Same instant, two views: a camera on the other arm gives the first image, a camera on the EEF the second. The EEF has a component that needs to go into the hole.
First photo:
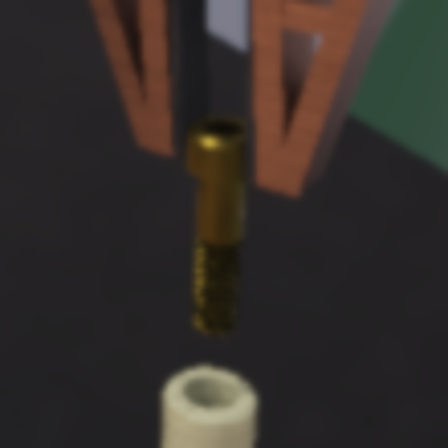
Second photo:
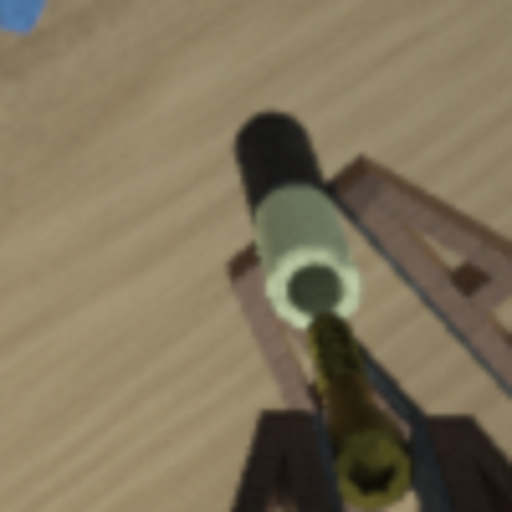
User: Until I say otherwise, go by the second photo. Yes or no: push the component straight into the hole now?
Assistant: Yes. It's lined up and straight, so slide it straight in.
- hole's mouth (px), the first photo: [210, 392]
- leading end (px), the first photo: [214, 323]
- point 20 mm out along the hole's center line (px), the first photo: [221, 189]
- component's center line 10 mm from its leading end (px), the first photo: [219, 221]
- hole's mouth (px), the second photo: [315, 289]
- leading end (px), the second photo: [329, 333]
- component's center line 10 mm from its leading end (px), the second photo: [350, 403]
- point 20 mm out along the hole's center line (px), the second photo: [357, 427]
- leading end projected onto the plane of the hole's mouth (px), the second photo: [315, 289]
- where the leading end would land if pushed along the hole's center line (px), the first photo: [210, 392]
